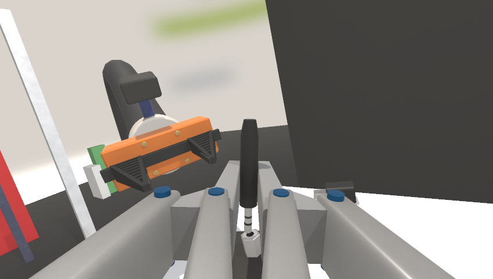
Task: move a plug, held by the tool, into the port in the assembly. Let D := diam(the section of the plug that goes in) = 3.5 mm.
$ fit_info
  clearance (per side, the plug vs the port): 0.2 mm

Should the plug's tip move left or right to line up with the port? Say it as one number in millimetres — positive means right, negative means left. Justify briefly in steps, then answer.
Lower end at (247, 231), port at (250, 234)
Gap along the axis ≈ 3.9 mm
Pushed straight in, it lands at (249, 239)
Its miss has a component of 1.5 px left
Scale that way ≈ 2.11 px/mm
Offset = 1.5 / 2.11 = 0.7 mm
So: 0.7

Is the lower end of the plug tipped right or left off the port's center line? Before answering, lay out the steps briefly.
Lower end at (247, 231)
50 mm back along its center line: (249, 125)
If it were straight, that would be at (223, 127)
The difference has a component of 26.5 px right
At about 2.37 px/mm, that's 26.5 / 2.37 = 11.2 mm
Its upper end leans asin(11.2 / 50) = 13° that way, so its lower end points left
So: Left

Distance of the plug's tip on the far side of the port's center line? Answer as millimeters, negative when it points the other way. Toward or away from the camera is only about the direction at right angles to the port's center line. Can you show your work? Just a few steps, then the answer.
Lower end at (247, 231), port at (250, 234)
Gap along the axis ≈ 3.9 mm
Pushed straight in, it lands at (249, 239)
Its miss has a component of 4.6 px closer to the camera
Scale that way ≈ 1.29 px/mm
Offset = 4.6 / 1.29 = 3.6 mm
So: -3.6
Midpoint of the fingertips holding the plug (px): (248, 177)
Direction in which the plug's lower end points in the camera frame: [-0.01, 0.98, 0.19]
